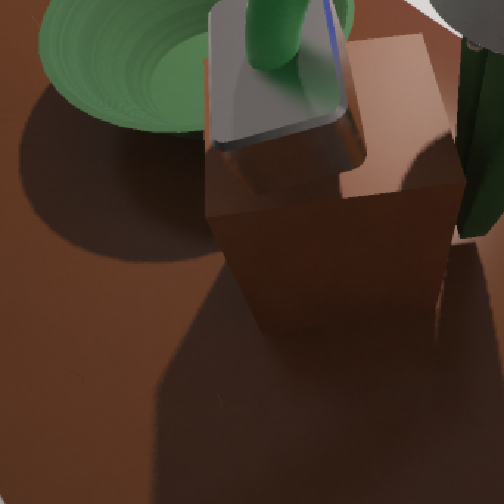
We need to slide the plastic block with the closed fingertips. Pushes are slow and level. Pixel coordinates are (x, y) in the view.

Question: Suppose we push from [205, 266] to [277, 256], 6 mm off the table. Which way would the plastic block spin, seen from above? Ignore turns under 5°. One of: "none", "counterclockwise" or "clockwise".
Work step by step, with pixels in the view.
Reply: In the view, it goes mostly right.
The center of mass is at [334, 198]. Projected to the push's height, it's at [340, 249].
The push's line passes through the center of mass.
Pushing right, through the center of mass, slides it with almost no turn.
Answer: none
